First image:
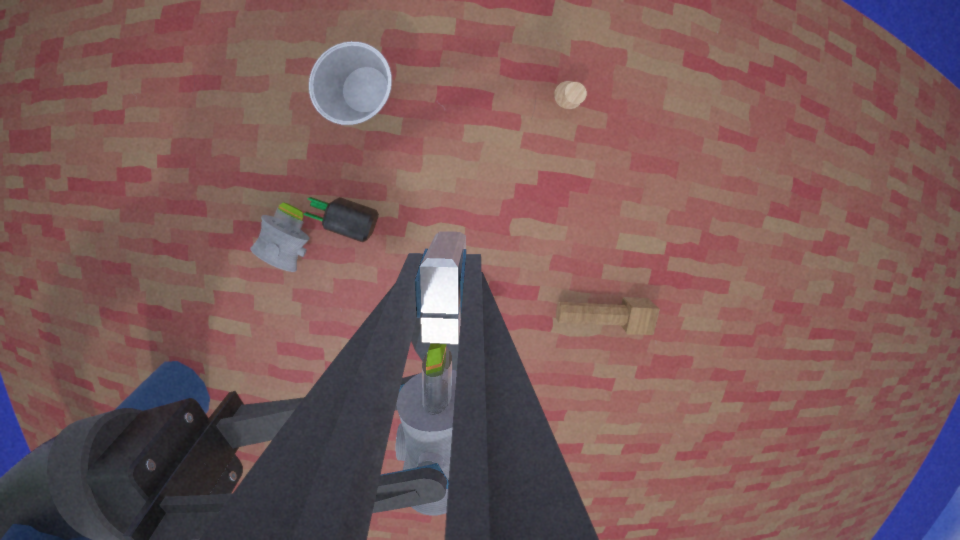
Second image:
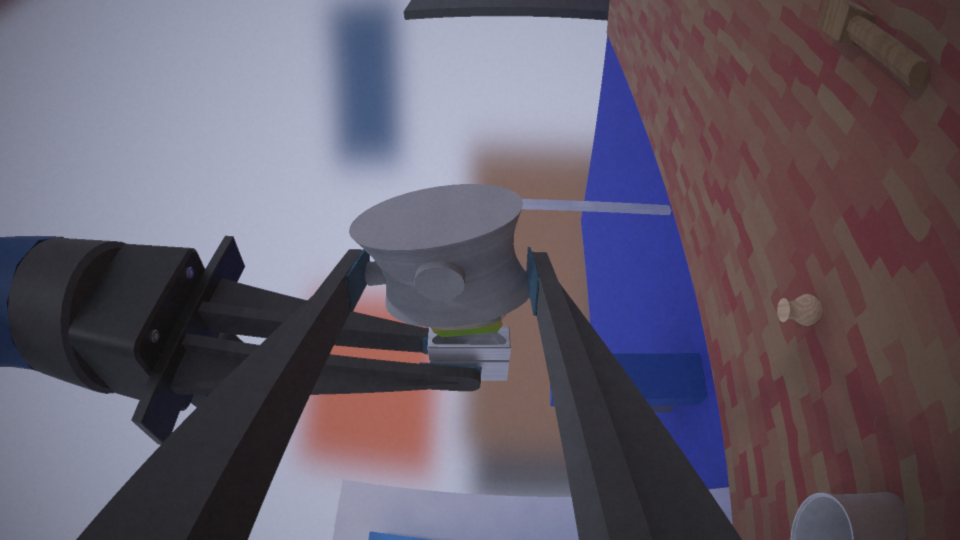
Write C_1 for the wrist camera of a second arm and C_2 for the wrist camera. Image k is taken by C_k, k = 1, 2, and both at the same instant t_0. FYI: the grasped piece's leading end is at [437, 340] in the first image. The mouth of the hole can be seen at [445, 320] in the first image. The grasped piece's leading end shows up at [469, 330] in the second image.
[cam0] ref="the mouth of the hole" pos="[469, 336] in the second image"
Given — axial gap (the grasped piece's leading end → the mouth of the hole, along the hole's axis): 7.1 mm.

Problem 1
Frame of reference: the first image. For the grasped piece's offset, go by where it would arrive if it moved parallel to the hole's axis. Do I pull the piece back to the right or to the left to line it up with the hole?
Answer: right

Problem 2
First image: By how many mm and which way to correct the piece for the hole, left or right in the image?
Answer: 3 mm right

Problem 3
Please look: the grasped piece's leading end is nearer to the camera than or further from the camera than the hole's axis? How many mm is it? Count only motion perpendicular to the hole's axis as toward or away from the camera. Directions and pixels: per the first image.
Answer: Further, 1 mm
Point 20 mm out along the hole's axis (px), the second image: [469, 299]

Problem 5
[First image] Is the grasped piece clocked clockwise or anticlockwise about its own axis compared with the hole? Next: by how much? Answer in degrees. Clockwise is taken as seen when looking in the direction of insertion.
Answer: Clockwise, 1°
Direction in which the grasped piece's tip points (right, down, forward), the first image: [0.03, -0.99, -0.17]

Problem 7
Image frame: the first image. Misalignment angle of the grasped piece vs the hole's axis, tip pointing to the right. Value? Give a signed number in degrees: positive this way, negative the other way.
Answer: +2

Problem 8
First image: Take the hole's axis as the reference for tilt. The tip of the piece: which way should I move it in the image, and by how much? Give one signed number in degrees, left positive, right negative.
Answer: 2°
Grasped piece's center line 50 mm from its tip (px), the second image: [432, 215]
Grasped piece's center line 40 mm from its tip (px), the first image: [437, 449]
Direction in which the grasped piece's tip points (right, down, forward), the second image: [0.17, 0.69, 0.70]
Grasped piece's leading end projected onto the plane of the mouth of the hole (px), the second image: [469, 342]
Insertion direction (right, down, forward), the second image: [-0.01, 0.70, 0.71]
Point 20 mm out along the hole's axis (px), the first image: [446, 375]
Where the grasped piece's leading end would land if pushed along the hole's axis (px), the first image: [436, 319]

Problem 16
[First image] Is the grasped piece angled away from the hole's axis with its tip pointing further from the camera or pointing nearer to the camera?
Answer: Further

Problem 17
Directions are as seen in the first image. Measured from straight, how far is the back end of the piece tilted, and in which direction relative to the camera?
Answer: 11°, toward the camera
